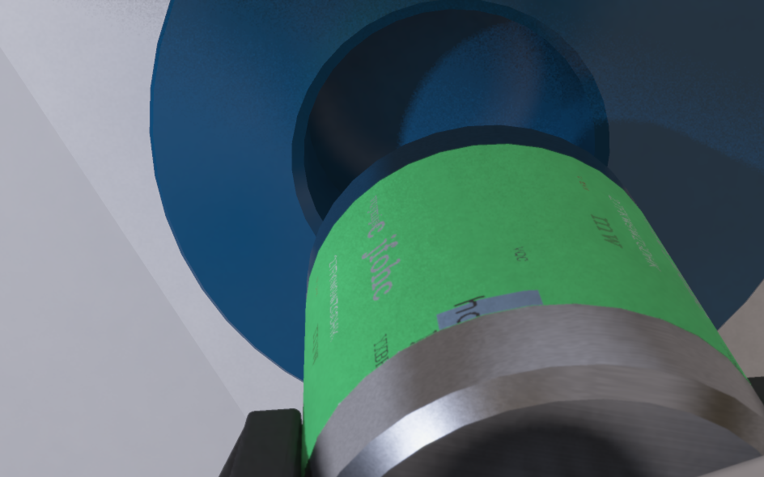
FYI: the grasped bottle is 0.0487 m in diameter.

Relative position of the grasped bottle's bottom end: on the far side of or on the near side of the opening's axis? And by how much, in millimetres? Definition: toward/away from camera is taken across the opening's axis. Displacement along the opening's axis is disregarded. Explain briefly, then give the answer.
Leading end at (476, 276), opening at (451, 160)
Gap along the axis ≈ 29.2 mm
Pushed straight in, it lands at (453, 200)
Its miss has a component of 38.6 px to the far side
Scale that way ≈ 5.44 px/mm
Offset = 38.6 / 5.44 = 7.1 mm
So: 7.1 mm to the far side

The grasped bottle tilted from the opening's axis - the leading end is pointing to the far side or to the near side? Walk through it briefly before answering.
If it were straight, the grasped bottle would be seen about 28° from end-on
It's seen about 33° from end-on
Its tail end leans 33 - 28 = 5° to the far side, so its leading end points to the near side
So: near side
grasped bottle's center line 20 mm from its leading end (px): (499, 359)
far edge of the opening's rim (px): (490, 284)
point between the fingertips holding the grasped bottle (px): (518, 442)
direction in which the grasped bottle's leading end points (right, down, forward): [-0.06, -0.49, 0.87]
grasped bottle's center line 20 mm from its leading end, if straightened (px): (498, 348)
